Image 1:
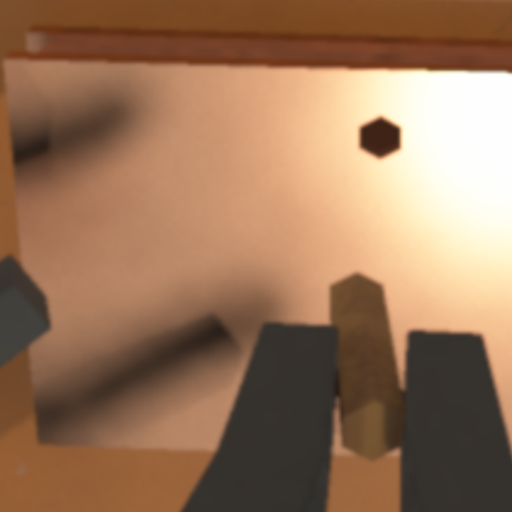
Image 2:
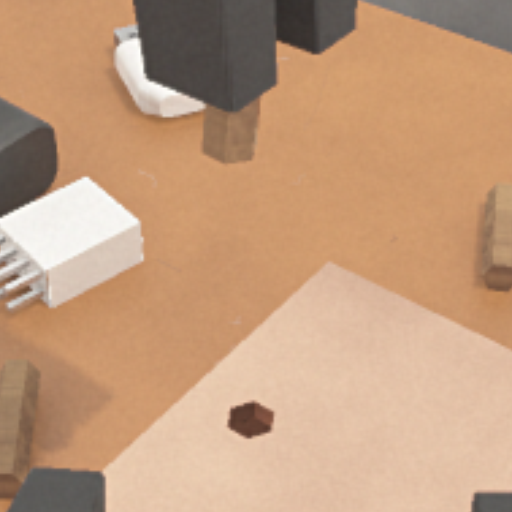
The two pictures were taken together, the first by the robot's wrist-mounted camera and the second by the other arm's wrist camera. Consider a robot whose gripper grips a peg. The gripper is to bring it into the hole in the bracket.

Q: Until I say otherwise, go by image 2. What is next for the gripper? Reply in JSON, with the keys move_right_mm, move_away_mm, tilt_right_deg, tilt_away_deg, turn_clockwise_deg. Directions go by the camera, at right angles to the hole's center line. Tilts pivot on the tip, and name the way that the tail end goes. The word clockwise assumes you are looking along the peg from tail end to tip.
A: {"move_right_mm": 3.1, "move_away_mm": 0.4, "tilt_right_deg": -4, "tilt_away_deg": -5, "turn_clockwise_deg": -1}
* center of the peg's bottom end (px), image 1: (356, 298)
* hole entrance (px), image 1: (380, 137)
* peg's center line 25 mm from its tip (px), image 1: (370, 408)
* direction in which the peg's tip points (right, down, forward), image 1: [-0.10, -0.37, 0.92]
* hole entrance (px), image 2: (250, 419)
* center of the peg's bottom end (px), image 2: (229, 149)
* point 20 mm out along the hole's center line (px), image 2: (250, 339)
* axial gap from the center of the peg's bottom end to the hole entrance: 59.6 mm
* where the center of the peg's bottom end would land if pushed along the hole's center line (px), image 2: (233, 421)
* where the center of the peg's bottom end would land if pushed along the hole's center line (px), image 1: (368, 126)

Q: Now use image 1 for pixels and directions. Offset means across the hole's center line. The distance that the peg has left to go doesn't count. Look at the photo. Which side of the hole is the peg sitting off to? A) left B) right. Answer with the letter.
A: A
